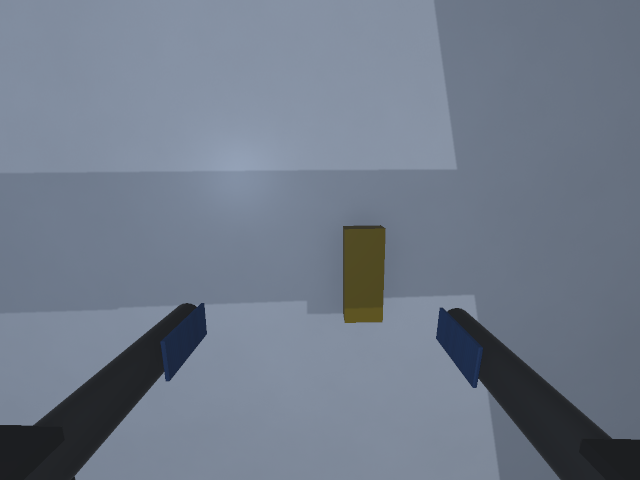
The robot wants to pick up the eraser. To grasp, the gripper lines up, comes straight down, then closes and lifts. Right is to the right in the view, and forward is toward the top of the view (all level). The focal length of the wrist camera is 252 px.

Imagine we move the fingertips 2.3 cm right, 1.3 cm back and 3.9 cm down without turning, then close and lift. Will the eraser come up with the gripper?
Yes

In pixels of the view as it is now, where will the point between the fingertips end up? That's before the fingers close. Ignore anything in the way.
[358, 307]

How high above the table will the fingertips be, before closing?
0.5 cm

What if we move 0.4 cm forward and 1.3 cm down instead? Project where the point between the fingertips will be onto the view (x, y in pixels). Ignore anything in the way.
[321, 299]

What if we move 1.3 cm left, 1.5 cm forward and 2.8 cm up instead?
[281, 323]

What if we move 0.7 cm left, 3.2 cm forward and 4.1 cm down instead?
[310, 234]

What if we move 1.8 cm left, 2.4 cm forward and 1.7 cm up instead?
[270, 283]

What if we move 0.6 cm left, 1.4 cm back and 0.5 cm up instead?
[307, 354]

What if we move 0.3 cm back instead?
[321, 327]
